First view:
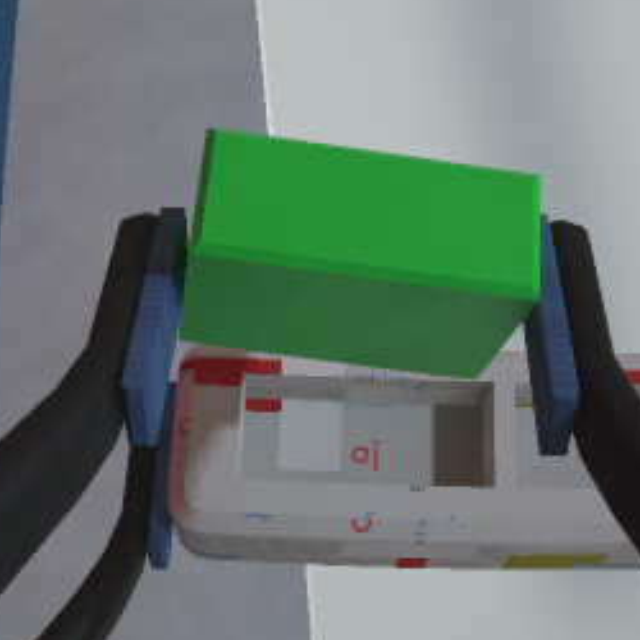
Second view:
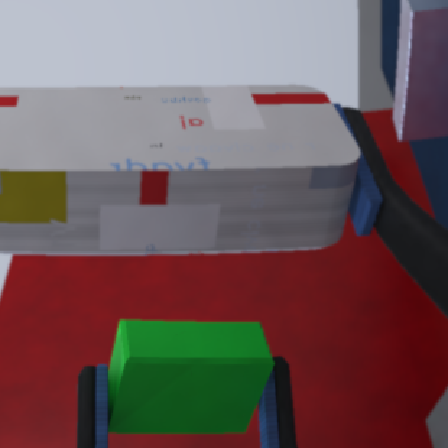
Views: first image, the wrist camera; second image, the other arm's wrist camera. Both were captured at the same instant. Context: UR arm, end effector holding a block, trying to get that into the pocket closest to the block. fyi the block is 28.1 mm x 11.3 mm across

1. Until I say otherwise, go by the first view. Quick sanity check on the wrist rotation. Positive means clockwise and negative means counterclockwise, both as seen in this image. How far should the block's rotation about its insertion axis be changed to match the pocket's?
-3°
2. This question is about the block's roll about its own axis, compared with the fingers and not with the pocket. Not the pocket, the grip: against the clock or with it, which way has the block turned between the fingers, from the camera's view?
with
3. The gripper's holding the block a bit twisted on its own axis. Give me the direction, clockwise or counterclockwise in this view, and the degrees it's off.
Clockwise, 3°
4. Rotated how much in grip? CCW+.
-3°
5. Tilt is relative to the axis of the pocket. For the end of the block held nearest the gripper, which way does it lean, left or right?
right
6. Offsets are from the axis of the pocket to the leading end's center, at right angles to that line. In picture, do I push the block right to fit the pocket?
Yes
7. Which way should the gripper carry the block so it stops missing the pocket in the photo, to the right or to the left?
It should carry it to the right.
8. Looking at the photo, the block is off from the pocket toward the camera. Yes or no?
No
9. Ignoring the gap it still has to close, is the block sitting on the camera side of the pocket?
No
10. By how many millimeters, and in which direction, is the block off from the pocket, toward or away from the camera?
1 mm away from the camera
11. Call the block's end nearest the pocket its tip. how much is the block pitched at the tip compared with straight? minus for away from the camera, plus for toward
-2°
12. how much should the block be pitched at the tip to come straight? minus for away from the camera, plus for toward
+2°
